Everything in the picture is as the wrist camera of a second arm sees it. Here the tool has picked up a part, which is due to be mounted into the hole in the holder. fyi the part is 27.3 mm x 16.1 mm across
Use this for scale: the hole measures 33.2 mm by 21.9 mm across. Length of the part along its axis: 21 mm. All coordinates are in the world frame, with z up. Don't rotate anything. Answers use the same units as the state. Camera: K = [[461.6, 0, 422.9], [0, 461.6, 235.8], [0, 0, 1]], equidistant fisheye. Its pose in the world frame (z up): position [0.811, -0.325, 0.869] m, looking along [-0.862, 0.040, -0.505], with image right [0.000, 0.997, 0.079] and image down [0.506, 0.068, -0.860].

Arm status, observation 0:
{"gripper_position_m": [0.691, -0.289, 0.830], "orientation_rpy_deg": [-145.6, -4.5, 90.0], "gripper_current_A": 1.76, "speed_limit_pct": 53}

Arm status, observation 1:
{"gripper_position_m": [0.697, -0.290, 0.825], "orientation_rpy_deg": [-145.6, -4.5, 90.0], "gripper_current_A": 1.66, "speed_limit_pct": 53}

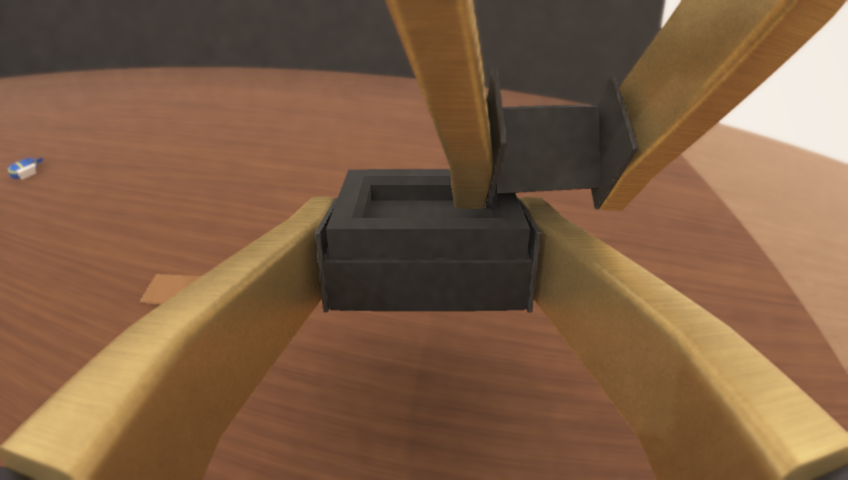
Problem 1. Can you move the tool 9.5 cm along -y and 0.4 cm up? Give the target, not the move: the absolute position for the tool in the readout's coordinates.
[0.697, -0.385, 0.829]
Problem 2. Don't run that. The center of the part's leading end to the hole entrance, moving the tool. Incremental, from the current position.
[0.000, -0.031, -0.005]
